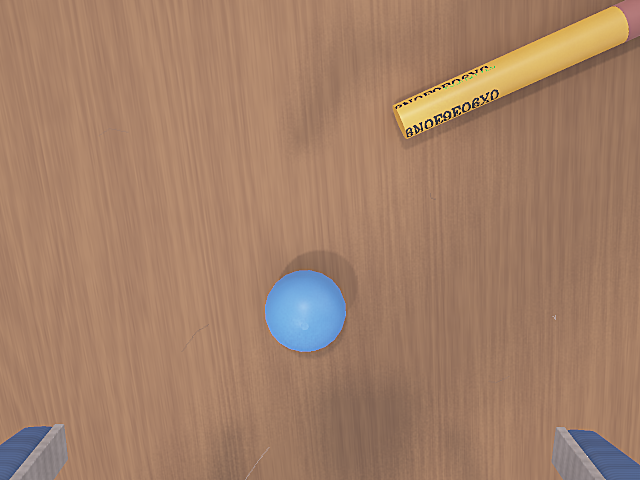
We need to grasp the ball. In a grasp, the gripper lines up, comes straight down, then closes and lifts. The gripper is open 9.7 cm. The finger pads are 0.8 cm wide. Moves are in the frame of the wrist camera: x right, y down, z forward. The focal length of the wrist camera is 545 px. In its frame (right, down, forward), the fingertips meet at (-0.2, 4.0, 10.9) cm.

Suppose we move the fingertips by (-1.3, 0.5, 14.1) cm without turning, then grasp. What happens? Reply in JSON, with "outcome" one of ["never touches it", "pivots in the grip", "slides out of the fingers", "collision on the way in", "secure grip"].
{"outcome": "slides out of the fingers"}

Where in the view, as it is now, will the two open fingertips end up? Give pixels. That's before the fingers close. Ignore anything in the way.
(181, 337) and (393, 339)
